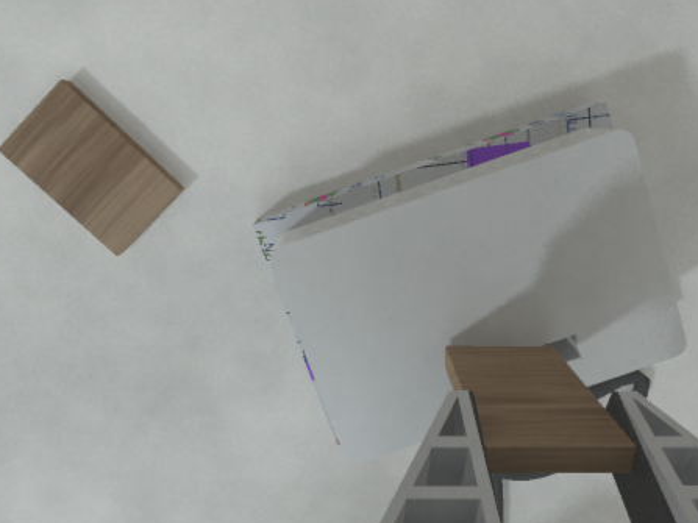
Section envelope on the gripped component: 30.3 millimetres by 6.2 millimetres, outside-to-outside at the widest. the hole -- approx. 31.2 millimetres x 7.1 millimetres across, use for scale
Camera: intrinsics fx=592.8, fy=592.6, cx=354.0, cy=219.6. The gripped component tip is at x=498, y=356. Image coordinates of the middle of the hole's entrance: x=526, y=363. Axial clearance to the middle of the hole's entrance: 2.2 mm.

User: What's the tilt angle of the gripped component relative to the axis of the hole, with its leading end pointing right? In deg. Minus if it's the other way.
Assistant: +1
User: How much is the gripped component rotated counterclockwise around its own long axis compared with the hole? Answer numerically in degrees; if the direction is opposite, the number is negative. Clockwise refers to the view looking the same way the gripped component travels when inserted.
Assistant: -19
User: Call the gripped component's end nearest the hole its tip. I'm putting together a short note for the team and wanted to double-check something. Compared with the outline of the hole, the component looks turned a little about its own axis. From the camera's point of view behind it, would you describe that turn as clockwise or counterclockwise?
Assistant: Clockwise
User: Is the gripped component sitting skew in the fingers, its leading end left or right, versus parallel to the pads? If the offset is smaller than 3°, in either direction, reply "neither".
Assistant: neither
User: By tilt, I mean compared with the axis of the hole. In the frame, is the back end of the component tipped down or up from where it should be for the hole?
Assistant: down
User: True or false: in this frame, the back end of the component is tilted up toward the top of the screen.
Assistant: False
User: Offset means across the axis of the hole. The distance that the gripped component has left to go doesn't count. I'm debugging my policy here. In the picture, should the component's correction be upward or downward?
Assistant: Downward
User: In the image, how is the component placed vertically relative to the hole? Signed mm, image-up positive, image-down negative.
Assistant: +3.3 mm
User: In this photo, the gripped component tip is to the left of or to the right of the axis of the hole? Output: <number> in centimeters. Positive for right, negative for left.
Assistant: -0.87
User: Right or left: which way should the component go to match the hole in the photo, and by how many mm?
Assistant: Right, 8.7 mm
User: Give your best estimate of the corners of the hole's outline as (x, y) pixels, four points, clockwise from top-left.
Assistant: x=470, y=370, x=575, y=335, x=581, y=357, x=478, y=392
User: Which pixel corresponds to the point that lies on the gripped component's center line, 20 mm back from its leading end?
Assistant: x=518, y=390
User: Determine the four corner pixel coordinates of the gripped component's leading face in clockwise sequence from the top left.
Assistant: x=445, y=345, x=552, y=346, x=551, y=366, x=444, y=366
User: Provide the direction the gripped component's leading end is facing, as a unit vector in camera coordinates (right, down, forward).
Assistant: [-0.01, -0.20, 0.98]
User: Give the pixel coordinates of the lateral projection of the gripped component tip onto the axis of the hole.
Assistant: x=528, y=366
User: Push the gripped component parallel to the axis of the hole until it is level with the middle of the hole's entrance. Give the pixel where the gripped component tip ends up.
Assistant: x=496, y=353
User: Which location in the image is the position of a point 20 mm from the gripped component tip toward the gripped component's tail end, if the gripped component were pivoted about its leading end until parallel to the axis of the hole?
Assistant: x=520, y=388
